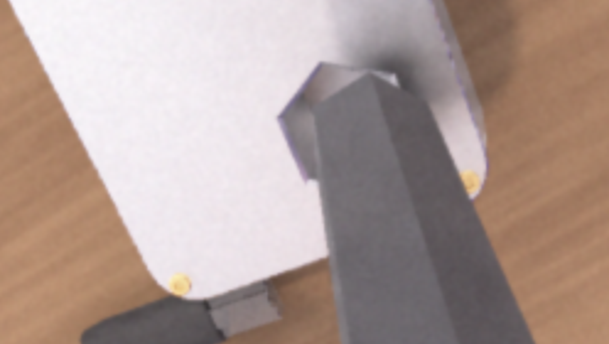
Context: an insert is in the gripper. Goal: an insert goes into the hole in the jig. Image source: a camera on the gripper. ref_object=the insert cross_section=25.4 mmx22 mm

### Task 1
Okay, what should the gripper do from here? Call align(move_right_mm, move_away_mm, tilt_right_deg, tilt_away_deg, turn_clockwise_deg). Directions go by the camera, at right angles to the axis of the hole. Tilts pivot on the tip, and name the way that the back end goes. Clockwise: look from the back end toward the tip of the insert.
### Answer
align(-4.6, 3.7, -9, 0, -20)
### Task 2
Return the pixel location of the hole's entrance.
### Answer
x=348, y=130
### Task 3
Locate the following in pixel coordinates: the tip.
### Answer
x=371, y=137
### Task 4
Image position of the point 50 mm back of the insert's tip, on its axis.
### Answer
x=400, y=239
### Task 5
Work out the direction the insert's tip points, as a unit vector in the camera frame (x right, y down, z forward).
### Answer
[-0.14, -0.50, 0.85]
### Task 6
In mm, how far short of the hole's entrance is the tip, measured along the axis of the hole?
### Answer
12.9 mm
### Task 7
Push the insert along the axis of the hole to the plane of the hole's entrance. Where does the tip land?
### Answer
x=375, y=120
